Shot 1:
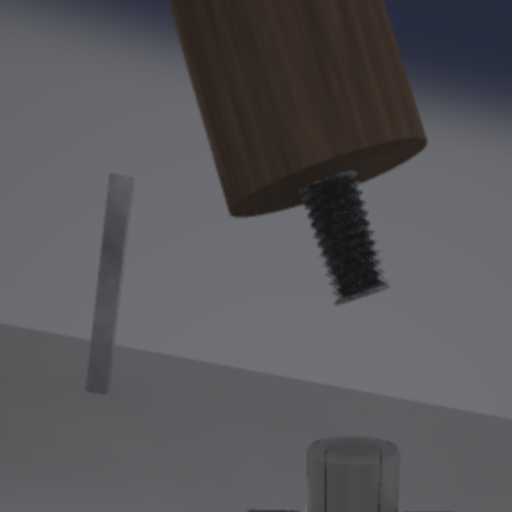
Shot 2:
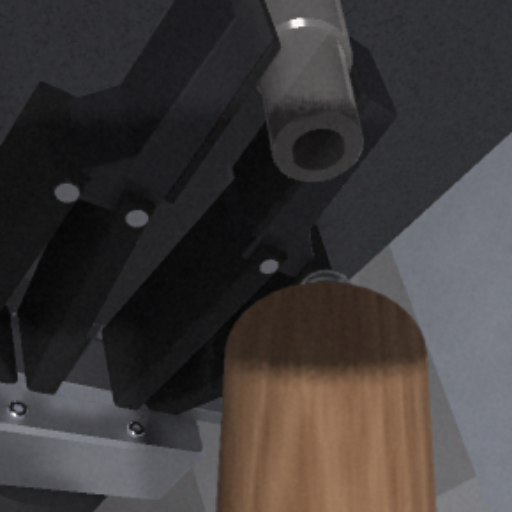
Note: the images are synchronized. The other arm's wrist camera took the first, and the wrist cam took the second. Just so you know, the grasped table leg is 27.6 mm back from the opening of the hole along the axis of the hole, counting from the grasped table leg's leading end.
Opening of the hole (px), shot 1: (353, 448)
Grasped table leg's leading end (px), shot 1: (362, 296)
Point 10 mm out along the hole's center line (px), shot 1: (354, 394)
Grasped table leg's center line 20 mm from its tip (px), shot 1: (325, 175)
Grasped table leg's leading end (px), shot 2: (326, 290)
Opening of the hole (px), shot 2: (318, 150)
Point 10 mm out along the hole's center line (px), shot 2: (326, 193)
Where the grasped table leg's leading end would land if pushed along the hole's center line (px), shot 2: (303, 169)
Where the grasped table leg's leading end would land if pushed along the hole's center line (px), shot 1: (358, 456)
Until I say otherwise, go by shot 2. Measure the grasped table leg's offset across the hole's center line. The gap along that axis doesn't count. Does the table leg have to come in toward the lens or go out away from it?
in
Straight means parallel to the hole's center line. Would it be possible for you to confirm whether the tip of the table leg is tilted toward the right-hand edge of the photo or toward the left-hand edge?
It is tilted toward the right-hand edge.
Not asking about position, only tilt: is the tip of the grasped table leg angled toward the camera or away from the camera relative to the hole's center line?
Away
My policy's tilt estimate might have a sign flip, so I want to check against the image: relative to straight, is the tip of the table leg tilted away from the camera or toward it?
The tip is tilted away from the camera.
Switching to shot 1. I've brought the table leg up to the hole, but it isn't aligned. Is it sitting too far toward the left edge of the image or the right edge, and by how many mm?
The right edge, 0.9 mm
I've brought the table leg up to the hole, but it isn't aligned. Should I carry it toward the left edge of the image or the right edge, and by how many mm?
The left edge, 0.9 mm
